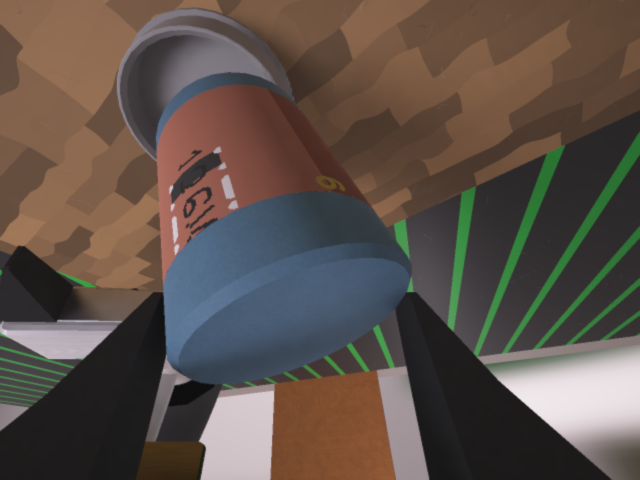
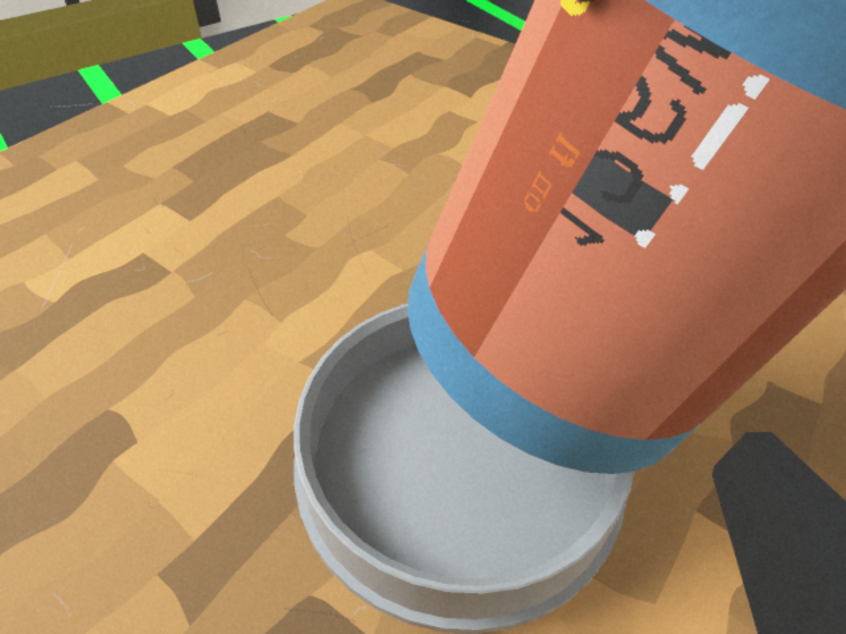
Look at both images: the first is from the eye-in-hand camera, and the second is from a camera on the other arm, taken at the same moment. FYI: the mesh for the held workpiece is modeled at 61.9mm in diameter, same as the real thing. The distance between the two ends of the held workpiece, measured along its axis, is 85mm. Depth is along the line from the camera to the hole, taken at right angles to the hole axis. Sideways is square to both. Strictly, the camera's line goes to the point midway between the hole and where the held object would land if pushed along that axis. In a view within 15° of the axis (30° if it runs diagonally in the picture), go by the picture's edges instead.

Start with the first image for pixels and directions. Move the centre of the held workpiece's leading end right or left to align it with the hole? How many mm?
15 mm left

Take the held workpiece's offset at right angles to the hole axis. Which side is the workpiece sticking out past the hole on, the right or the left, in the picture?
right

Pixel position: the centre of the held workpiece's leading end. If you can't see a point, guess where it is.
[238, 150]

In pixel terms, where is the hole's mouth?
[209, 125]

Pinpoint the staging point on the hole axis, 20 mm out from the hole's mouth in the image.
[200, 149]

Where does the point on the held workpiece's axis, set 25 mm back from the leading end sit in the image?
[251, 186]

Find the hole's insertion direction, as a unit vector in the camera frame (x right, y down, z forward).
[-0.04, -0.77, 0.64]

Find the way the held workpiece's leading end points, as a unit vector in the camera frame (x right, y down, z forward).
[-0.36, -0.73, 0.58]

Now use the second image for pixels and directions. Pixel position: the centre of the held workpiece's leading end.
[546, 346]

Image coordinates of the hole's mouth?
[464, 418]

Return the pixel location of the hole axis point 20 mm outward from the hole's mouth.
[470, 364]

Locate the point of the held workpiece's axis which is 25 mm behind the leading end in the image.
[608, 256]

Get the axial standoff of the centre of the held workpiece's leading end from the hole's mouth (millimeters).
21

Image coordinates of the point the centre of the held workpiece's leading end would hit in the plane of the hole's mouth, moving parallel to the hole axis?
[531, 403]

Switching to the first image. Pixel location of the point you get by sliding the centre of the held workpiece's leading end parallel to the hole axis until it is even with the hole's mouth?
[244, 126]

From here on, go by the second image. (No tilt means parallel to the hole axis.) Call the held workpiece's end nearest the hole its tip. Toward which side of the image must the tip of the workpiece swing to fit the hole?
Right

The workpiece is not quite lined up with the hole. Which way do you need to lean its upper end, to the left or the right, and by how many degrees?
To the left, 17°
